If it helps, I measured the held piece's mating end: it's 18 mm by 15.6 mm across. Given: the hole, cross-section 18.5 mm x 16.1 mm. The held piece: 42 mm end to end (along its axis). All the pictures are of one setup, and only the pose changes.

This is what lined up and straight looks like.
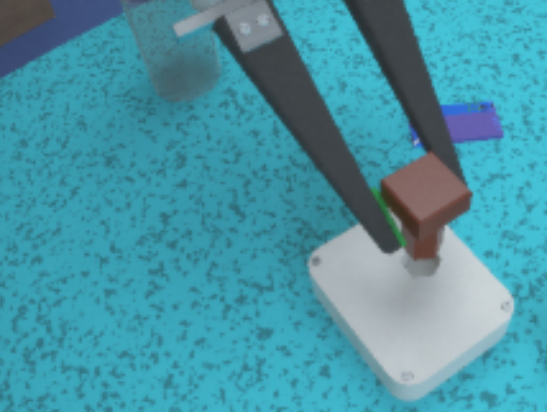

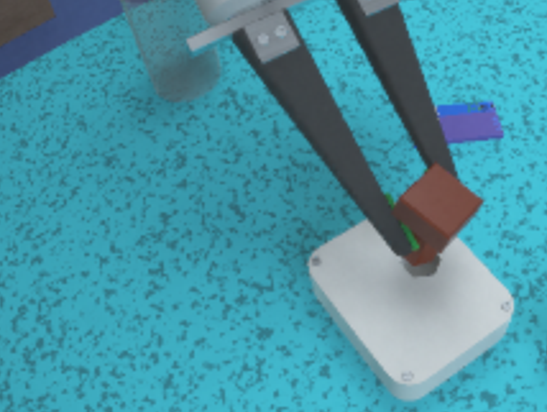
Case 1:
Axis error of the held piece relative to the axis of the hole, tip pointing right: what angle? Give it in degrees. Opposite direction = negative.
-13

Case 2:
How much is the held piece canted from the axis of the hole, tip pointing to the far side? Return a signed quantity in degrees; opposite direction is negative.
2

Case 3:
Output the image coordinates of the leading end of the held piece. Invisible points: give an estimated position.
[415, 249]

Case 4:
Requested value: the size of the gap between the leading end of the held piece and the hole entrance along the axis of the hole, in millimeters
4.7

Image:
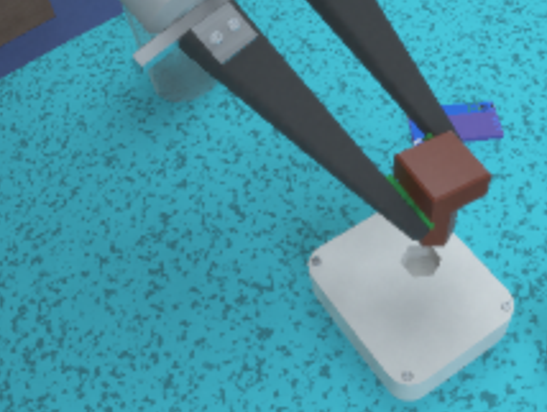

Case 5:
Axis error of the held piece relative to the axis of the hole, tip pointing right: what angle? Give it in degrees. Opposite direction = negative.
-3

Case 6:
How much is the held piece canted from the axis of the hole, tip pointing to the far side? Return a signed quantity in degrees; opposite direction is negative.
-2

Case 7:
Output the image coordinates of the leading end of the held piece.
[431, 231]

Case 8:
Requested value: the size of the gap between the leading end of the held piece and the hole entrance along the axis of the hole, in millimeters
29.2
